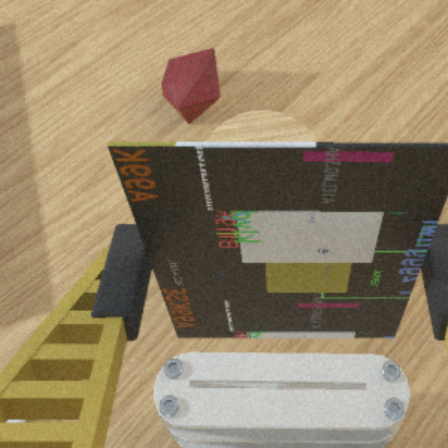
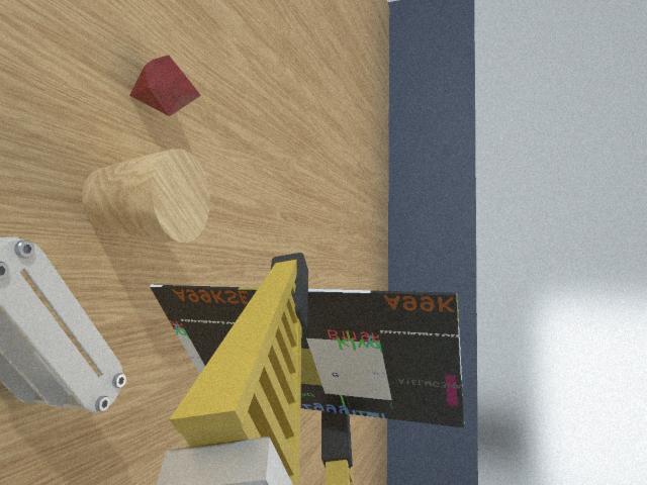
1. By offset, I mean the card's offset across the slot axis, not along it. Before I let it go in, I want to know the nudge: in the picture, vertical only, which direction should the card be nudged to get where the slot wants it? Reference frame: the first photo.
Up
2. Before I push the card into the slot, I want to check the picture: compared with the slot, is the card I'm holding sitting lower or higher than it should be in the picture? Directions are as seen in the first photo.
lower
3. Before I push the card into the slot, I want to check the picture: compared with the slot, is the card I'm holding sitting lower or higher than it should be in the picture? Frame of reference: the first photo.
lower
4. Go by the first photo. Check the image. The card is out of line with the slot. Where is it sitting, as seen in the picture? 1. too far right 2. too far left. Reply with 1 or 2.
1
